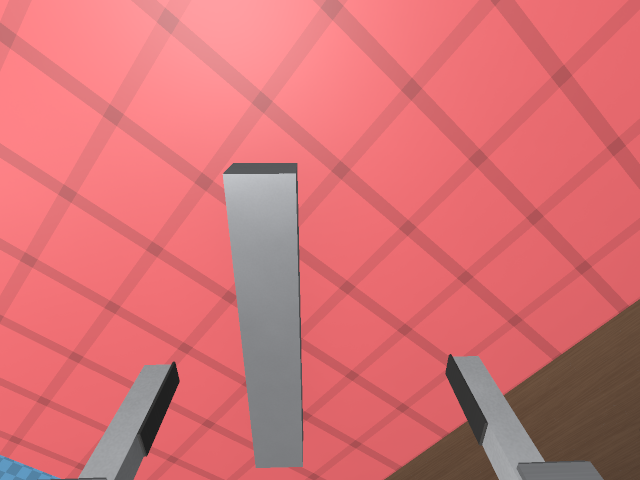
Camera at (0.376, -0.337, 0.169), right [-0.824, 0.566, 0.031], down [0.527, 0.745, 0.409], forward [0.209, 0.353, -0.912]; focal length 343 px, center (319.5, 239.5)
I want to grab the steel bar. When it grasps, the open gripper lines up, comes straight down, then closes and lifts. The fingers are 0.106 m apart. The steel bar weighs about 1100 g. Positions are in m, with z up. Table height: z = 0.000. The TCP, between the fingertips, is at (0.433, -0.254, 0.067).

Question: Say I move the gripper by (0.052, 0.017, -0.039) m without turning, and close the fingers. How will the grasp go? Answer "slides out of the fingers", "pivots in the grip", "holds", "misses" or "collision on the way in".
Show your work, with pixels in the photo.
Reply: Open fingertips: (154, 378) and (349, 372)
Their height above the table: 0.028 m
Way in: clear.
Between the pads: nothing. They close 0.005 m short of it.
Answer: misses

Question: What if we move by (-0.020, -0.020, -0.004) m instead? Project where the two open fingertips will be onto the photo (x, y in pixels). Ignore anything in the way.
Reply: (182, 306) and (466, 300)

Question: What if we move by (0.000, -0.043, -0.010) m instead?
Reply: (104, 280) and (387, 274)
